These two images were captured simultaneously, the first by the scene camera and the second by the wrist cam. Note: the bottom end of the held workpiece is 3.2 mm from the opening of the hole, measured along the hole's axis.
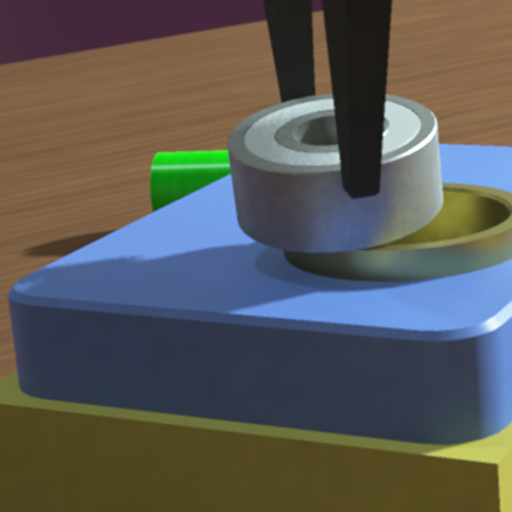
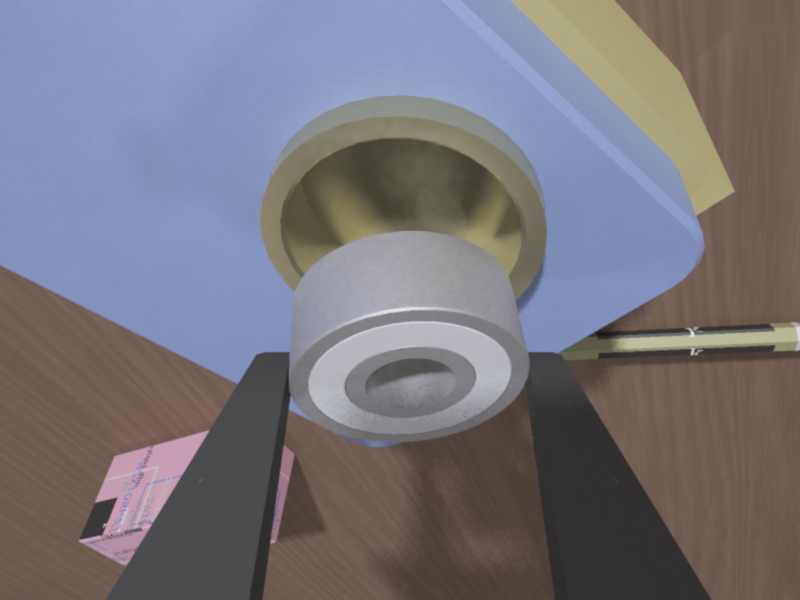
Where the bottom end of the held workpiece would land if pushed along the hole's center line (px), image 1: (341,223)
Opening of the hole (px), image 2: (402,243)

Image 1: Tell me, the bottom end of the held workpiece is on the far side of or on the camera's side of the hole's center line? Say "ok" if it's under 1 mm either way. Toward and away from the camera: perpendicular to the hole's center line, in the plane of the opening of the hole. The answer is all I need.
Camera's side

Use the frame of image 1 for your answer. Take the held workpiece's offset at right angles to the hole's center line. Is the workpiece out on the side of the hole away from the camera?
No
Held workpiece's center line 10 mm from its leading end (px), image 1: (334,155)
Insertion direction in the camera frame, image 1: [0.06, 0.96, 0.26]

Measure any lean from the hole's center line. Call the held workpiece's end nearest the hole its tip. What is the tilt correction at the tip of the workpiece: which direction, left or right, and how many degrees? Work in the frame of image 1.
Left, 2°

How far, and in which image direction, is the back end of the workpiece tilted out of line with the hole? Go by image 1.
2° to the left
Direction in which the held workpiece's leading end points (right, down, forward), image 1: [0.09, 0.91, 0.41]
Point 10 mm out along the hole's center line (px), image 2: (397,287)
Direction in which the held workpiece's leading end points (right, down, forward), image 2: [-0.08, -0.76, 0.65]
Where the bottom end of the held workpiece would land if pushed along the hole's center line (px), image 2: (404,296)

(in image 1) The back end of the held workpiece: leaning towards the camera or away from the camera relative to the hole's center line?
Towards
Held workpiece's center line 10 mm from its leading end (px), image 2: (408,359)
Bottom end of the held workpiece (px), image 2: (403,310)
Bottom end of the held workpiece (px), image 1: (340,206)
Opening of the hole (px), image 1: (406,214)

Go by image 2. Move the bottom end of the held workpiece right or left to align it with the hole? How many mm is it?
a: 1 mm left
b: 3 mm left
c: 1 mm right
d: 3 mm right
a
